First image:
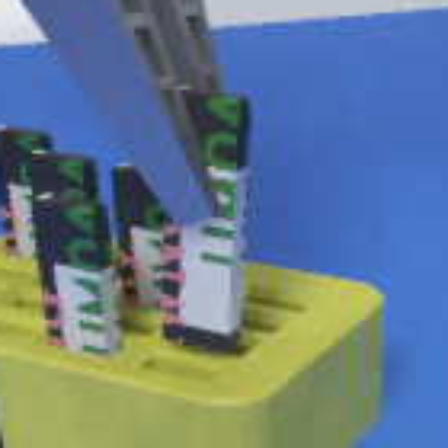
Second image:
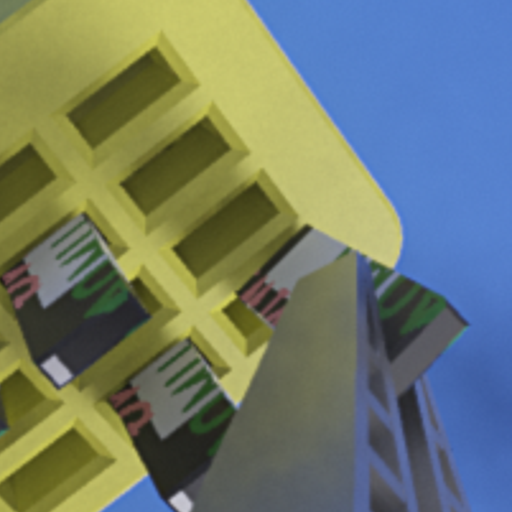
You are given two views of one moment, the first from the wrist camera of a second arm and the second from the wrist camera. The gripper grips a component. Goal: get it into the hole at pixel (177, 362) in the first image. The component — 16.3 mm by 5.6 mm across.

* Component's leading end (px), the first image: [199, 345]
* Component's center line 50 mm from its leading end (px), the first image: [208, 111]
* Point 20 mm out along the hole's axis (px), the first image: [170, 276]
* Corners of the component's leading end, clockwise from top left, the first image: [166, 340], [174, 335], [233, 349], [225, 354]
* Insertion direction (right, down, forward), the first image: [-0.02, 0.87, 0.50]
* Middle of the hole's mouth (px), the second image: [277, 295]
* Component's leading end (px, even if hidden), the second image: [279, 268]
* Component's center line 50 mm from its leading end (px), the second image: [402, 351]
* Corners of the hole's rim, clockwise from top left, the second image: [223, 313], [307, 245], [330, 276], [248, 343]
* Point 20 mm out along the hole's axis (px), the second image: [320, 337]
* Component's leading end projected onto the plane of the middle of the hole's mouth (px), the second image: [274, 263]
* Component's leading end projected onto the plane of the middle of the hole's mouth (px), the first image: [200, 356]
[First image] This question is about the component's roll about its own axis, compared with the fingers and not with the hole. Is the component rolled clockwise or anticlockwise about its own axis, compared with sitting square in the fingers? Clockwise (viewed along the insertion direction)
Anticlockwise
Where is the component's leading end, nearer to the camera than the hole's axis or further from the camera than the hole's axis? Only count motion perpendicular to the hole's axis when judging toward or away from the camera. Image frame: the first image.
Further
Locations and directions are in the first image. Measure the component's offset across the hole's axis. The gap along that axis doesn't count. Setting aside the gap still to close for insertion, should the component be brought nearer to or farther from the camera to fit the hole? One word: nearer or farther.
nearer
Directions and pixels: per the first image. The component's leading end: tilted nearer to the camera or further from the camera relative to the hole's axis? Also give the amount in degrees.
Nearer, 3°
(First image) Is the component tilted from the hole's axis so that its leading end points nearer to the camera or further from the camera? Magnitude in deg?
Nearer, 3°
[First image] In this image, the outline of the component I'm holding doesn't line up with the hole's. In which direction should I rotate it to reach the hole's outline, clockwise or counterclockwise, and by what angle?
Clockwise, 4°.
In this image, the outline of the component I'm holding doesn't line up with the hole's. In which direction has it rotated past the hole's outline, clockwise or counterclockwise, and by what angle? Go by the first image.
Counterclockwise, 4°.
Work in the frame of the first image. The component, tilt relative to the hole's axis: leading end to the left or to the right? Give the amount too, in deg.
Left, 5°
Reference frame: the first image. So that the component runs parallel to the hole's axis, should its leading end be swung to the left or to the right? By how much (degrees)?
Right, 5°
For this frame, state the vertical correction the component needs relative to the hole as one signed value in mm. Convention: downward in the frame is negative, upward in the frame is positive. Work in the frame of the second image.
-5.7 mm
